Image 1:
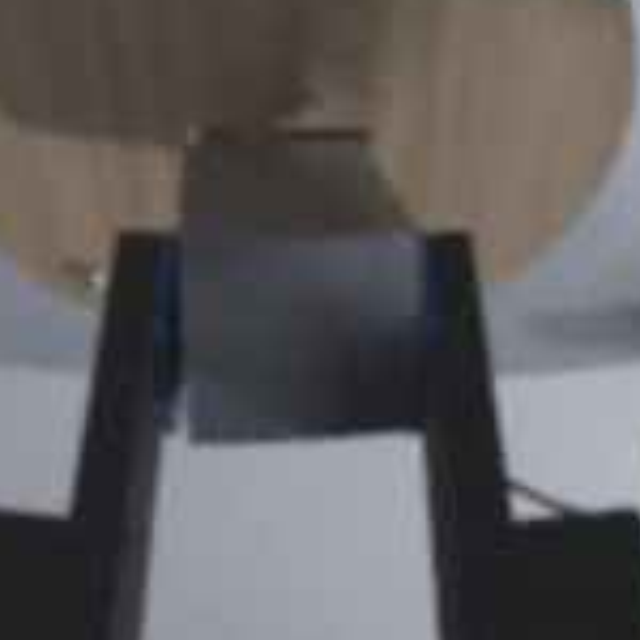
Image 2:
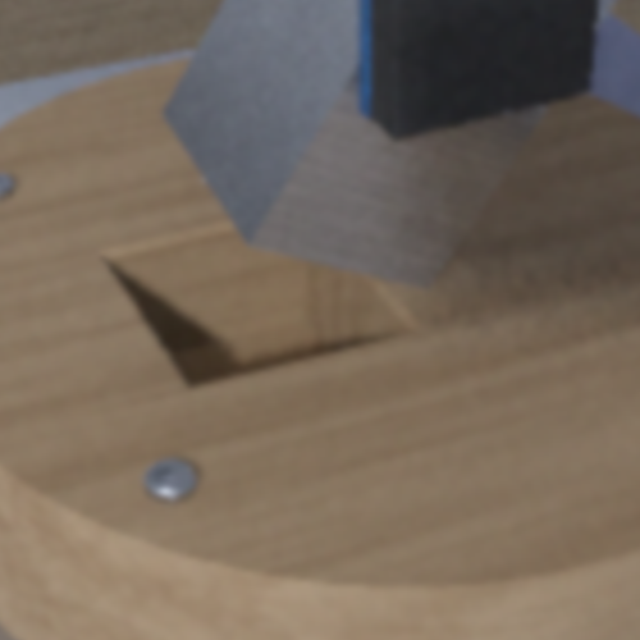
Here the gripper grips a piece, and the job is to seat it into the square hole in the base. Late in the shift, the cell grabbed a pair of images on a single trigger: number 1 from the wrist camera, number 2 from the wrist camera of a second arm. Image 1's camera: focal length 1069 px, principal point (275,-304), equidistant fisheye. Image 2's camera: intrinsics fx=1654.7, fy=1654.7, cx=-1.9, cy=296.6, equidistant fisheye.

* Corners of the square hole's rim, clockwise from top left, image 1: (183,129), (367,131), (360,250), (193,249)
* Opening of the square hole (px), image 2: (255,289)
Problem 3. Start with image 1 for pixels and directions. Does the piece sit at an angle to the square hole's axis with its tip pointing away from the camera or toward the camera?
Away
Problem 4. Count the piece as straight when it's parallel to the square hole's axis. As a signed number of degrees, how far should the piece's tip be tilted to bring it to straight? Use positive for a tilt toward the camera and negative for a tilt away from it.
+27°
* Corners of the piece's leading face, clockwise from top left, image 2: (161,113), (332,162), (428,290), (248,246)
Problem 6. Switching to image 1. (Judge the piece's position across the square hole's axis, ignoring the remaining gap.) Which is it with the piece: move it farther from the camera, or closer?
Move it farther from the camera, 4 mm.
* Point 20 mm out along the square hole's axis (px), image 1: (272,298)
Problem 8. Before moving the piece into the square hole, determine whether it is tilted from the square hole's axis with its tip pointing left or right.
Left
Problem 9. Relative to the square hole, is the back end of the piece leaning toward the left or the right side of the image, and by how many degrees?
Toward the right side, 5 degrees
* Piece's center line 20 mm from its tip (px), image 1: (287,280)
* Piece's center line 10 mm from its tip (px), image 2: (340,123)
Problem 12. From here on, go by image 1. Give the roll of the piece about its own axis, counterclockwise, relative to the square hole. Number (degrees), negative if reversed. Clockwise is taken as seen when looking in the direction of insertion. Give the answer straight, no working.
0
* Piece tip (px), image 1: (274,225)
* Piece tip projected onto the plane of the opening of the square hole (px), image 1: (276,174)
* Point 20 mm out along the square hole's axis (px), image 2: (261,126)
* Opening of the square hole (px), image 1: (275,194)
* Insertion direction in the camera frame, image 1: [0.02, -0.31, 0.95]
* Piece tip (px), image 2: (294,200)
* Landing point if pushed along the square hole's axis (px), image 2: (290,281)
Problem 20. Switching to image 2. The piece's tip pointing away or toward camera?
toward
